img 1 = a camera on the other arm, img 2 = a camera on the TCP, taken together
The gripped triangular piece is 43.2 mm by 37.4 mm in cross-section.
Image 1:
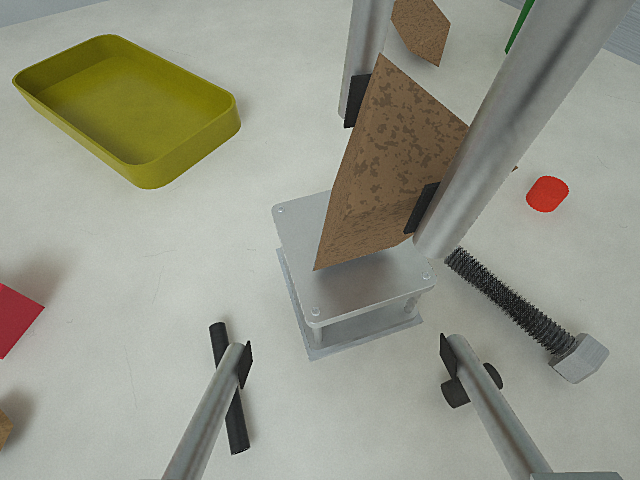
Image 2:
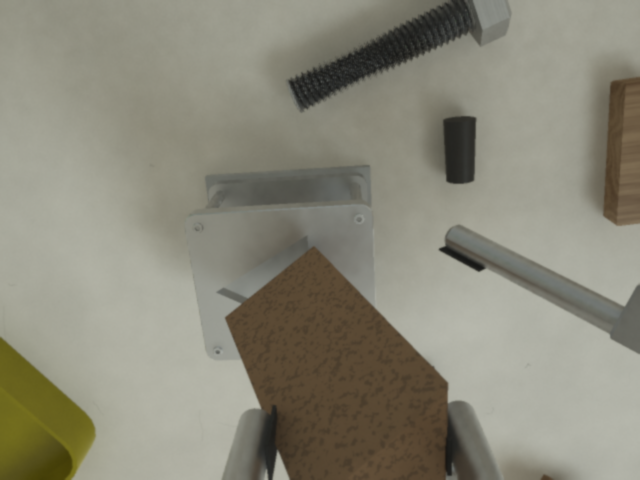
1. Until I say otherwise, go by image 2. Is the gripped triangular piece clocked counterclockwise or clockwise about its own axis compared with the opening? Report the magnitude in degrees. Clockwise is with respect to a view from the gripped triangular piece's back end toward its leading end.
0°
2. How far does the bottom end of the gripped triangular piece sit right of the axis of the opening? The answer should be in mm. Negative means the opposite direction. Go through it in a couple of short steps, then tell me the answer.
Leading end at (286, 301), opening at (279, 289)
Gap along the axis ≈ 8.6 mm
Pushed straight in, it lands at (288, 291)
Its miss has a component of 9.6 px right
Scale that way ≈ 2.47 px/mm
Offset = 9.6 / 2.47 = 3.9 mm
=> 3.9
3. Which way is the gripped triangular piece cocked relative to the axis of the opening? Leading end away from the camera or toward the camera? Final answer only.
away
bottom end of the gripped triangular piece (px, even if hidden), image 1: (347, 234)
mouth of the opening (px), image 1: (346, 237)
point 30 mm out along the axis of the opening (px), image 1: (349, 201)
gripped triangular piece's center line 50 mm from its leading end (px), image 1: (370, 202)
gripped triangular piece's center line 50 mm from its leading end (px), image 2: (333, 371)
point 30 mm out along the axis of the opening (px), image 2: (271, 327)
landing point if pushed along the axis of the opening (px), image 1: (346, 244)
